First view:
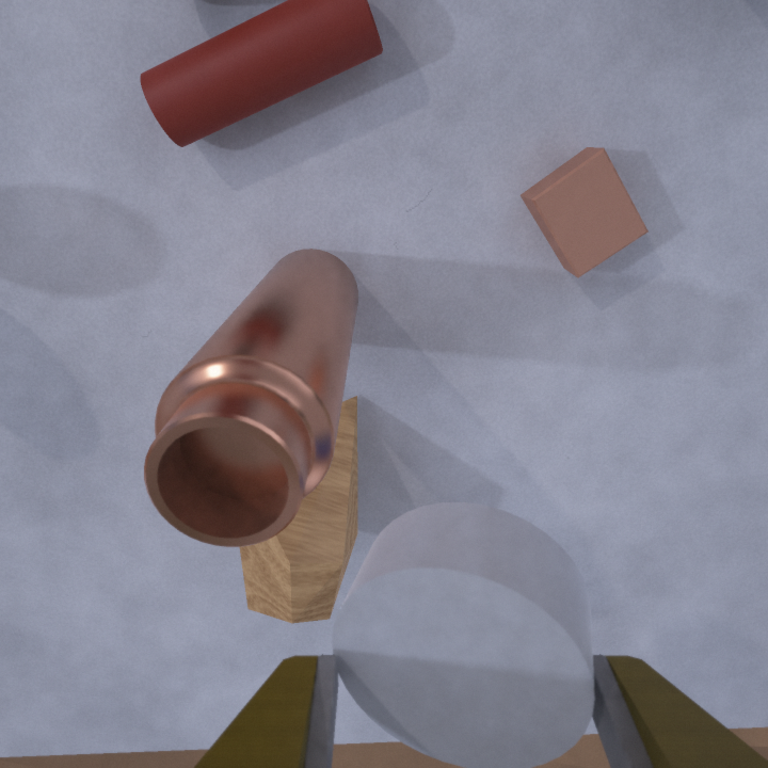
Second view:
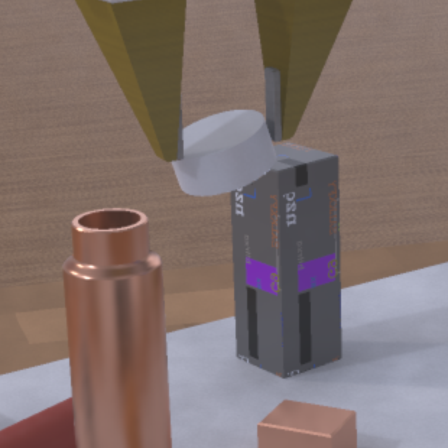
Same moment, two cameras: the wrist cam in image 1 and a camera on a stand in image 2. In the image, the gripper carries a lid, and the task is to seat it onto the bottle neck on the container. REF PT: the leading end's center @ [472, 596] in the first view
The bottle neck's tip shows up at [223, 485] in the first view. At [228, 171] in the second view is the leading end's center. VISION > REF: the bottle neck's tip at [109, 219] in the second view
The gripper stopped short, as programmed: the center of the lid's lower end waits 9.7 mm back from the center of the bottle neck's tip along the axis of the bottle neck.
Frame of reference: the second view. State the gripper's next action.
Tilt the lid's tail end 16° right and 7° away from the camera, pivoting on its leading end. Shift the lid 31.5 mm left and 5.2 mm toward the camera. Then push it straight on.
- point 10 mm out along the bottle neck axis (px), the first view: [199, 536]
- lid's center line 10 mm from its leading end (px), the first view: [456, 665]
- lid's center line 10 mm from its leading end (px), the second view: [216, 137]
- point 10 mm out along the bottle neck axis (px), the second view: [107, 182]
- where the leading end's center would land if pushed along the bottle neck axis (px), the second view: [229, 207]
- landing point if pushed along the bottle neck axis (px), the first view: [461, 542]
